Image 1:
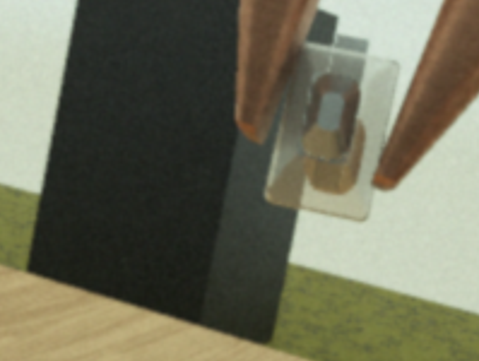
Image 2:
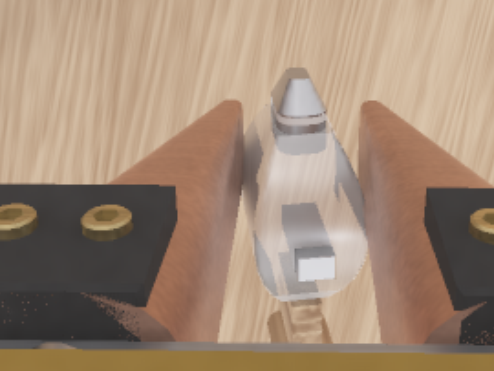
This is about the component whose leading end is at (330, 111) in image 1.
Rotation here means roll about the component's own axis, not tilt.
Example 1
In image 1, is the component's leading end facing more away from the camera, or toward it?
toward
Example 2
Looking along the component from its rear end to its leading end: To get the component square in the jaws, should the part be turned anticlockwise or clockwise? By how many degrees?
anticlockwise, 9.5°
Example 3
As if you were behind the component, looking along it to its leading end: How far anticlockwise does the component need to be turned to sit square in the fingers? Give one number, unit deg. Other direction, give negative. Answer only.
9.5
